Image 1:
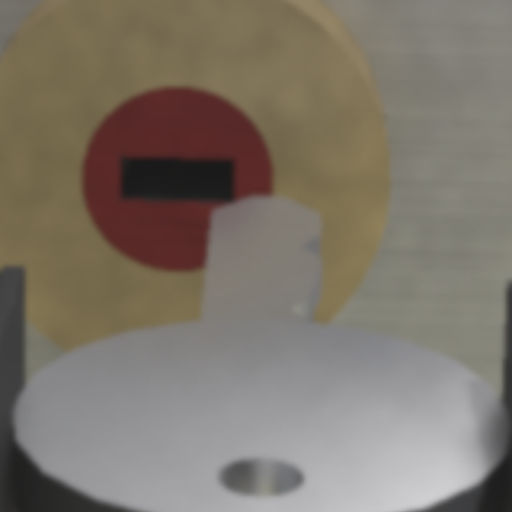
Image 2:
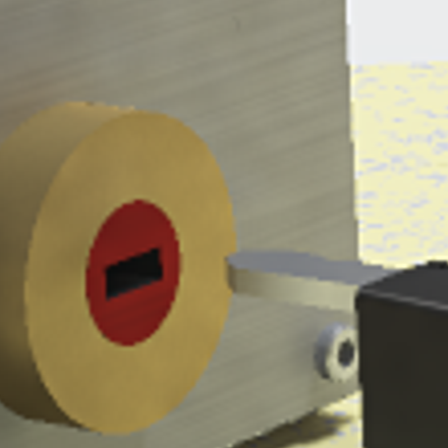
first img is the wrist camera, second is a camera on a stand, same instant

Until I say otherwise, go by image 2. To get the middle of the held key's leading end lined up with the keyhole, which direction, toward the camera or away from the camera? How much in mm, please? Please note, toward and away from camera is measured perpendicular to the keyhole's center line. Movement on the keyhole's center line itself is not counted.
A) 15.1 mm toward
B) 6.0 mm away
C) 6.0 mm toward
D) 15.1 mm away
C
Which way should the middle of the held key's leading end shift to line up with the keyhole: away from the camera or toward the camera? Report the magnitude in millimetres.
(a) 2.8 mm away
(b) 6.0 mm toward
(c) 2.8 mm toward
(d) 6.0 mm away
b
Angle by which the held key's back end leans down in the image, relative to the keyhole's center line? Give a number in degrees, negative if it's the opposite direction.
0
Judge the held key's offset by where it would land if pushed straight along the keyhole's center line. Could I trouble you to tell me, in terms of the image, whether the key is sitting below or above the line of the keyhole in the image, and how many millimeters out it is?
Above, 1.9 mm
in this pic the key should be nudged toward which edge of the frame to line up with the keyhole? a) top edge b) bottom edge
b
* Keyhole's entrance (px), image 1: [177, 179]
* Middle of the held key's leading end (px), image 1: [268, 215]
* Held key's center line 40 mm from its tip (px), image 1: [260, 491]
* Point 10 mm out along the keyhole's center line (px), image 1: [169, 228]
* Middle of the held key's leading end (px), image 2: [233, 267]
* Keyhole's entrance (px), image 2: [133, 273]
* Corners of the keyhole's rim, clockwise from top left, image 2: [103, 266], [160, 246], [162, 279], [106, 300]
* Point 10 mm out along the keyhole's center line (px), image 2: [221, 287]
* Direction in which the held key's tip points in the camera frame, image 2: [-0.85, -0.13, 0.51]
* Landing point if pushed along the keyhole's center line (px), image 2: [178, 258]
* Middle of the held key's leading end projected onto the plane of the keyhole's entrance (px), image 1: [269, 185]
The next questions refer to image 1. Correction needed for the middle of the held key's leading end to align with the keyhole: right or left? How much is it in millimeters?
Left, 6.2 mm
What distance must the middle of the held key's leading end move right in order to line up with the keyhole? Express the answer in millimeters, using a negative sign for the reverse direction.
-6.2
